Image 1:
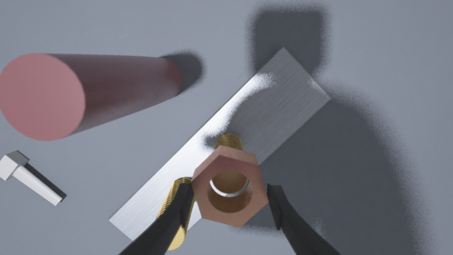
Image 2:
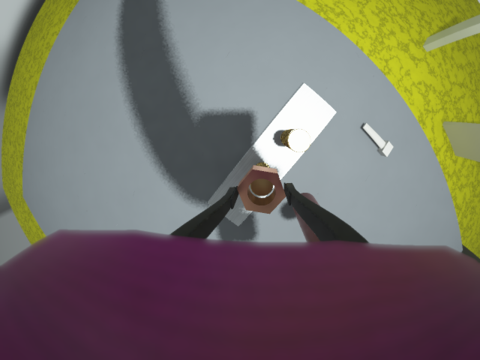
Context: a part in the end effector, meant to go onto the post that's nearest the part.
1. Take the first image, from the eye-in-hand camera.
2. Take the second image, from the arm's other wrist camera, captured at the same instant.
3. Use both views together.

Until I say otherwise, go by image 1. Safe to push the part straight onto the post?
Yes. It's lined up and straight, so guide it straight on.
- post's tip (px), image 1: (229, 177)
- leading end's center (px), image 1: (229, 178)
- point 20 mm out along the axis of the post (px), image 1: (229, 194)
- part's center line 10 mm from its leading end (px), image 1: (229, 186)
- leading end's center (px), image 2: (261, 185)
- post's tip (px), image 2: (261, 185)
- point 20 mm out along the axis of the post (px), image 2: (261, 193)
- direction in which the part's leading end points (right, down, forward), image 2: [0.12, -0.25, 0.96]
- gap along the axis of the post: 1.1 mm
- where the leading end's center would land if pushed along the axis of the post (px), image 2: (261, 185)
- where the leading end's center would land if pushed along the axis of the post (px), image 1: (229, 177)
